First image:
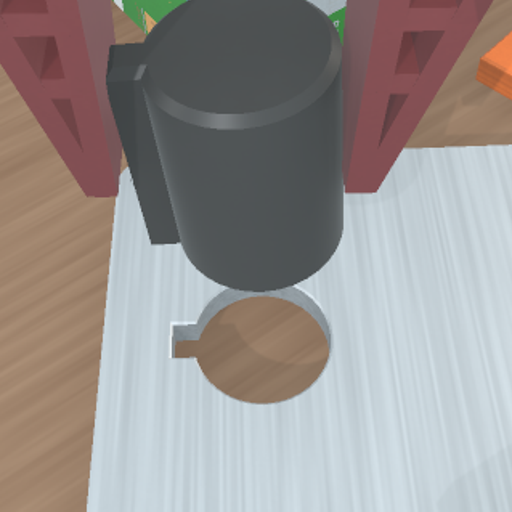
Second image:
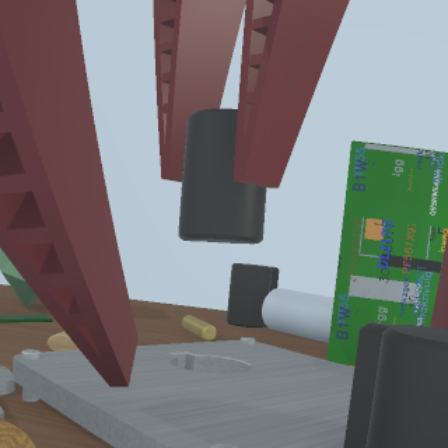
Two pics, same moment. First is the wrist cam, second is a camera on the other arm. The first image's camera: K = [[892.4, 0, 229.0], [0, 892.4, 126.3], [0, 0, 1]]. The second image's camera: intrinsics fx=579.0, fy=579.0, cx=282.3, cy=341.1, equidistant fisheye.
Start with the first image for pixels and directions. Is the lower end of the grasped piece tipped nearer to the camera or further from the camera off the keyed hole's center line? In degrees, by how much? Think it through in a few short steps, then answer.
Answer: If it were straight, the grasped piece would be seen about 36° from end-on
It's seen about 36° from end-on
Its rear end leans 36 - 36 = 0°
Final answer: 0°
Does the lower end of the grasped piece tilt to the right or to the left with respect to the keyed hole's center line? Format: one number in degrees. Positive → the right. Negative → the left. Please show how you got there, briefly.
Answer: Lower end at (261, 224)
30 mm back along its center line: (243, 85)
If it were straight, that would be at (256, 84)
The difference has a component of 13.3 px to the left
At about 7.96 px/mm, that's 13.3 / 7.96 = 1.7 mm
Its rear end leans asin(1.7 / 30) = 3° that way, so its lower end points to the right
Final answer: 3
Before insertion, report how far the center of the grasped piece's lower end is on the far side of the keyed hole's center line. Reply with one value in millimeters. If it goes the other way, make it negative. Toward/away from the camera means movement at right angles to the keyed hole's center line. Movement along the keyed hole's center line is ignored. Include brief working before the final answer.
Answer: The first image: lower end at (261, 224), keyed hole at (261, 337)
The second image: lower end at (220, 241), keyed hole at (210, 363)
Let g be the gap along the axis, d the offset away from the first image's camera, and s the offset to the right in the first image
s ≈ 0.6 mm
In the first image it looks 16.5 mm out along the axis: 0.48 g + 0.88 d = 16.5
In the second image it looks 35.6 mm out along the axis: 0.98 g + 0.14 d - 0.16 s = 35.6
Solving: g = 36.6 mm, d = -1.2 mm
Final answer: -1.2
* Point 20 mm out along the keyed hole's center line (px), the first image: (259, 277)
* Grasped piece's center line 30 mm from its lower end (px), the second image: (227, 140)
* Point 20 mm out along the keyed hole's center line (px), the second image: (216, 297)
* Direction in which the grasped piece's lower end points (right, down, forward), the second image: [-0.07, 0.99, 0.12]
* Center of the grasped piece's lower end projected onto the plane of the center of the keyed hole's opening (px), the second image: (209, 364)
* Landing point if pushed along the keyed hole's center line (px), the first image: (265, 343)
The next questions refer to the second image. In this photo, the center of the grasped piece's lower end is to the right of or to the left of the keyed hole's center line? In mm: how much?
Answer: Left, 0.5 mm
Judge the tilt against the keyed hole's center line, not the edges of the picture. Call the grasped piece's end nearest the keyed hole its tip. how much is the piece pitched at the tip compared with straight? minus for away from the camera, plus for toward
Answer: +2°
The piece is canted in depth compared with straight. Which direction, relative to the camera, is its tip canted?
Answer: Toward the camera
